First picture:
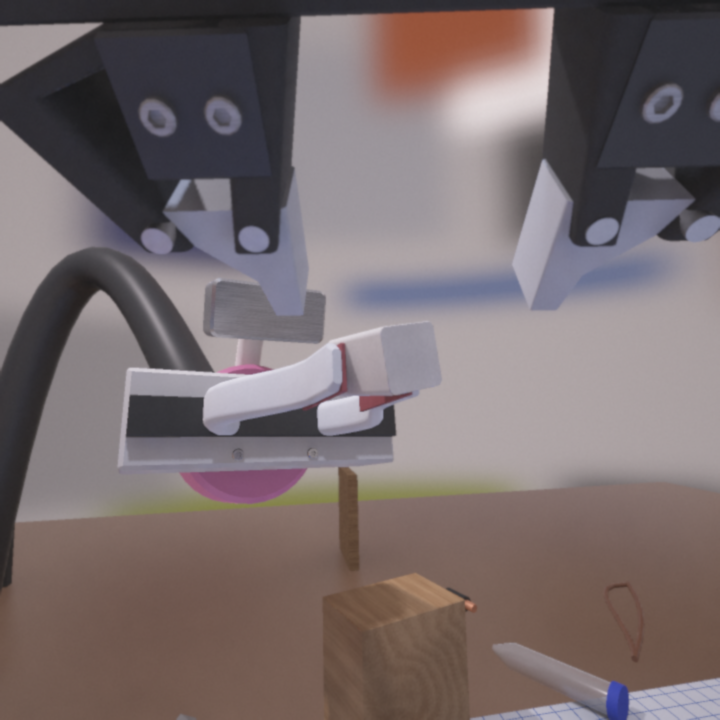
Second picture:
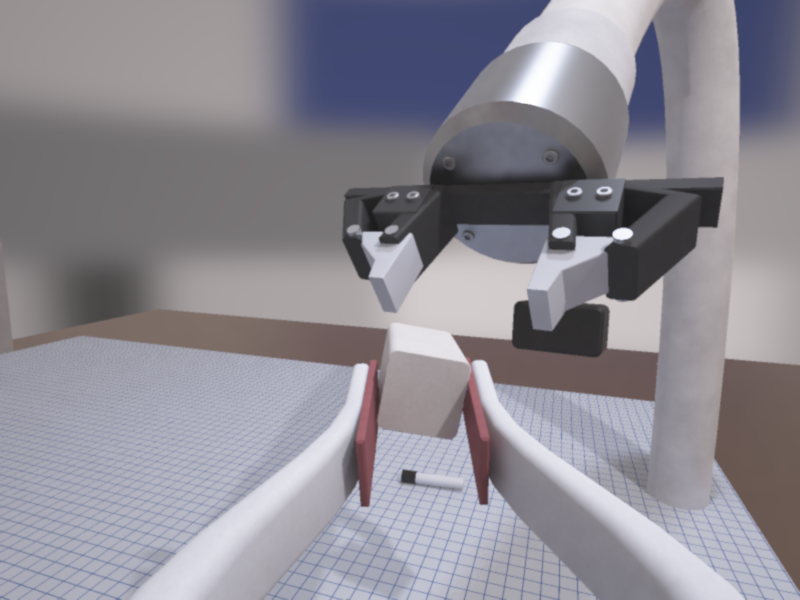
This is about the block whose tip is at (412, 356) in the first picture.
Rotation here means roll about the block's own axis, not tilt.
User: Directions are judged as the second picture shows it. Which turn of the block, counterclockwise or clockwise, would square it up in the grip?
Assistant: Counterclockwise

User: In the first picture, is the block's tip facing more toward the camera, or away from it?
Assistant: Toward

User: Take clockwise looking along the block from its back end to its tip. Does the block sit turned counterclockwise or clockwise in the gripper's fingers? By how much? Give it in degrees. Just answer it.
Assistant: Clockwise, 13°

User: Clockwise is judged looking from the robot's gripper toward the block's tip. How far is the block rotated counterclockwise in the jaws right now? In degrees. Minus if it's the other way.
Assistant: -13

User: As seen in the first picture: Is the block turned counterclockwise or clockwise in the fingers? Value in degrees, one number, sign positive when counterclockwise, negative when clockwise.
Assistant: 13

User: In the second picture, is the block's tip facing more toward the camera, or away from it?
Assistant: Away
